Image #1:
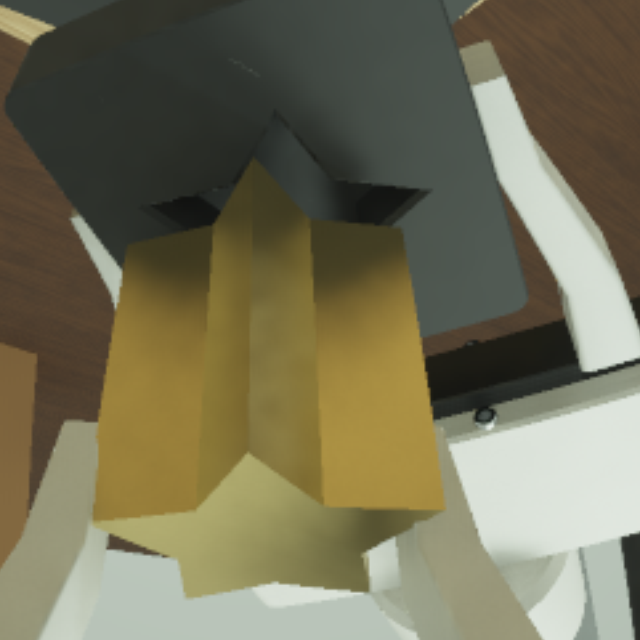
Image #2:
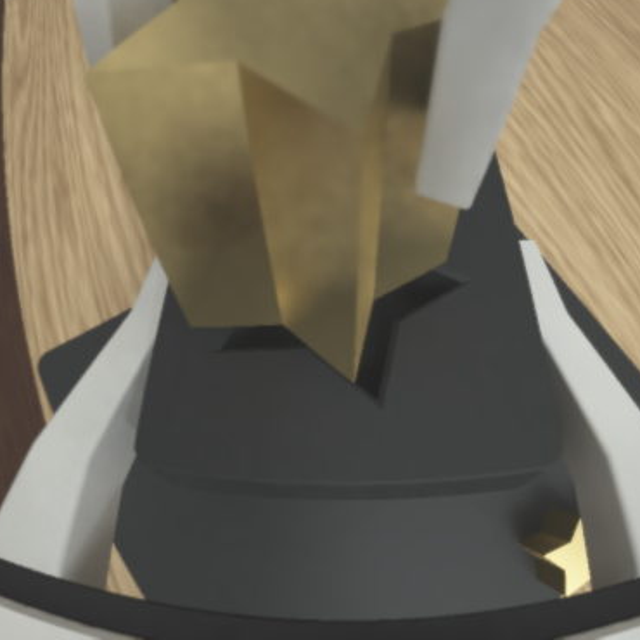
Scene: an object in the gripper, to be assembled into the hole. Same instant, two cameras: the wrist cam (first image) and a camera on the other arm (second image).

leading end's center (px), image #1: [267, 267]
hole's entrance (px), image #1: [287, 233]
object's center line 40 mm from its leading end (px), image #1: [266, 500]
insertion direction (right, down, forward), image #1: [0.01, -0.68, 0.73]
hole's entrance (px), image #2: [333, 282]
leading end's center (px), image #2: [311, 262]
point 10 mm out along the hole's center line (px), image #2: [332, 248]
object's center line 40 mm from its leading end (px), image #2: [294, 48]
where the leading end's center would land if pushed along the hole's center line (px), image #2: [313, 282]
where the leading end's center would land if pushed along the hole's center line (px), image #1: [267, 240]
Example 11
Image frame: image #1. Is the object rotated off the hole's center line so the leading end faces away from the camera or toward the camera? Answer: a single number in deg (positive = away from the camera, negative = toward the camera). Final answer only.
0.1
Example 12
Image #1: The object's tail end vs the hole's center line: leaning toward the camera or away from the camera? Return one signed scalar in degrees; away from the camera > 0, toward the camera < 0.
-0.1
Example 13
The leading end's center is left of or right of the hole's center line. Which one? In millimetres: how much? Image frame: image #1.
left, 3 mm
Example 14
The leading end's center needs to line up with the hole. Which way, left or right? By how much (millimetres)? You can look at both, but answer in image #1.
right, 3 mm
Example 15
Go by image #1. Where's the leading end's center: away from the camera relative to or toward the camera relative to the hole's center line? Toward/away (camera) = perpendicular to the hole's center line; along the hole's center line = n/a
away
